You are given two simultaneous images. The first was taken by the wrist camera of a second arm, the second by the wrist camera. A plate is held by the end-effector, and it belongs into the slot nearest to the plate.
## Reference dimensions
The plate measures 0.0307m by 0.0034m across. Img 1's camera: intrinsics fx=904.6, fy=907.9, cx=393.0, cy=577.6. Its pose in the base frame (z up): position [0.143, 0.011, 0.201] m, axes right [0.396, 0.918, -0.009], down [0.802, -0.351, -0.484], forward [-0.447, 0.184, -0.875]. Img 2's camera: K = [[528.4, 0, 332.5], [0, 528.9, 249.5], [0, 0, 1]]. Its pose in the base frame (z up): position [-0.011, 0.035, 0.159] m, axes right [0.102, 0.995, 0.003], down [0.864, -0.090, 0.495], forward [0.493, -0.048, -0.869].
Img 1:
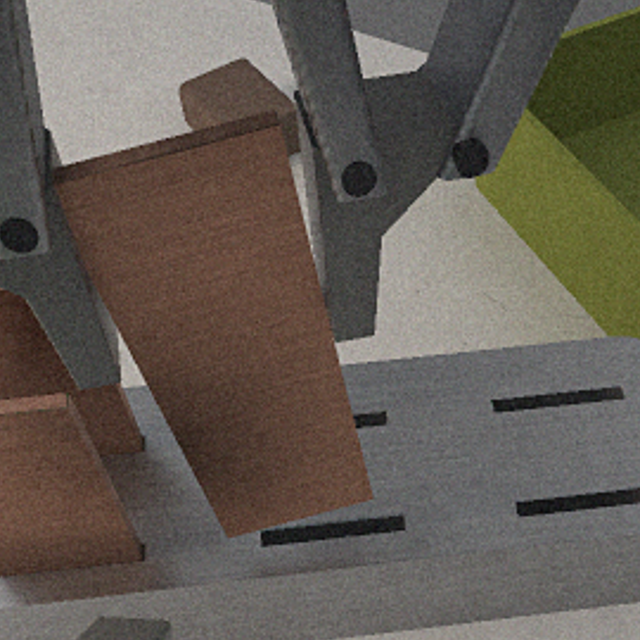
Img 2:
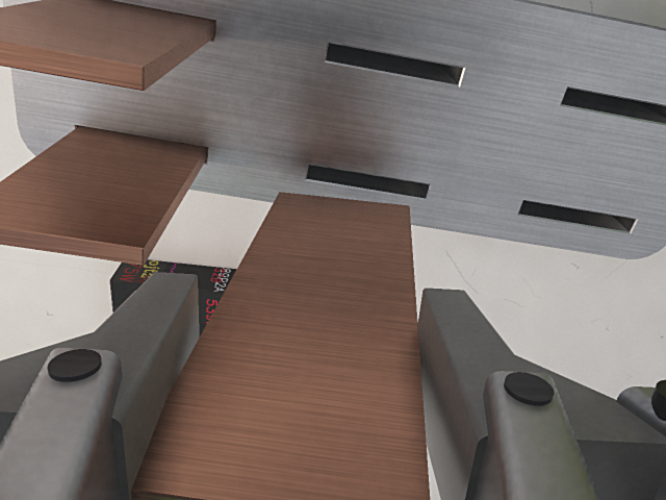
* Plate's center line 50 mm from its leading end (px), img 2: (315, 327)
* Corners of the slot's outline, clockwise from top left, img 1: (260, 530), (402, 514), (405, 529), (261, 545)
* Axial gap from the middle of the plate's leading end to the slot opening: 11 mm
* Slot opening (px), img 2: (368, 182)
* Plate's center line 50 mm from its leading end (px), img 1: (231, 335)
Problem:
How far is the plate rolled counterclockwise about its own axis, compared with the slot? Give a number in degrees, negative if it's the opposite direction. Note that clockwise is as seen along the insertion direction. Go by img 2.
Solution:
+6
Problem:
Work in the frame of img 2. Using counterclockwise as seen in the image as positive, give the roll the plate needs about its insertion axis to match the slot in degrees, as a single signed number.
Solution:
-6
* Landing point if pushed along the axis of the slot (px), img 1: (304, 541)
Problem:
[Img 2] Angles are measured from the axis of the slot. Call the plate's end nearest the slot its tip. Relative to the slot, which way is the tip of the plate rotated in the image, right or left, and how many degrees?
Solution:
Right, 6 degrees
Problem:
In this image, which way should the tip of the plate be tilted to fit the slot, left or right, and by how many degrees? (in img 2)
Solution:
Left, 6 degrees
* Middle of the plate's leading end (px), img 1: (299, 512)
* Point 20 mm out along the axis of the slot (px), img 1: (326, 476)
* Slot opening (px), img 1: (332, 529)
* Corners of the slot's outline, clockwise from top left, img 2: (308, 165), (429, 185), (425, 199), (306, 179)
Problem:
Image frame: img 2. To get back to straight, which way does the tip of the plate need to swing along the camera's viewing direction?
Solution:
Toward the camera
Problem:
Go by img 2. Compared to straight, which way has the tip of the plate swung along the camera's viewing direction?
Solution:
Away from the camera
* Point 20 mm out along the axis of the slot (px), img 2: (373, 217)
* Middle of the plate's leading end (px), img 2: (343, 205)
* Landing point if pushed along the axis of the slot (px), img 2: (342, 186)
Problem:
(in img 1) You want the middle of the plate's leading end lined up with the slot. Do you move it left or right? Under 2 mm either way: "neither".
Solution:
Right
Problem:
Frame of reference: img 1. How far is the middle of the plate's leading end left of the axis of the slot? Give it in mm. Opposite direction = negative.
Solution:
+6
